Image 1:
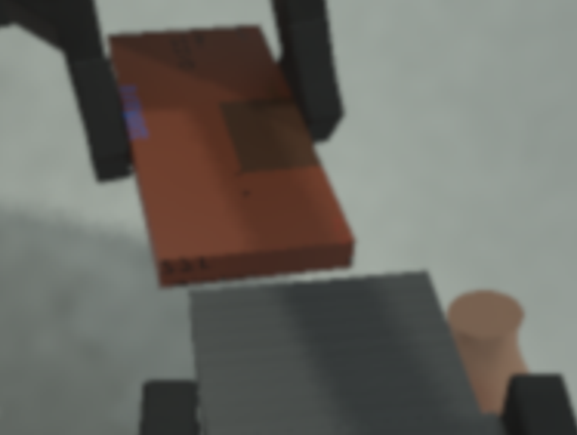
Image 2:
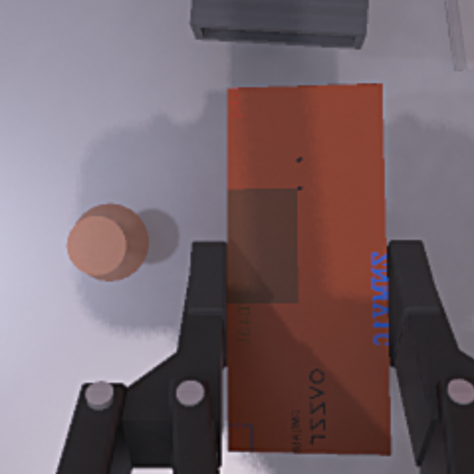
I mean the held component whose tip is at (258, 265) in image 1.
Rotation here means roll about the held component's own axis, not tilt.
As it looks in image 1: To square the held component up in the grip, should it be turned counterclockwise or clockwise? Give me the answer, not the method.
Counterclockwise
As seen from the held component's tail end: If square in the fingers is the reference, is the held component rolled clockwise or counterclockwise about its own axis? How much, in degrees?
Counterclockwise, 6.5 degrees
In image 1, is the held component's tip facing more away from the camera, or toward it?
Toward
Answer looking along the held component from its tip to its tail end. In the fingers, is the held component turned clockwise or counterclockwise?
Clockwise
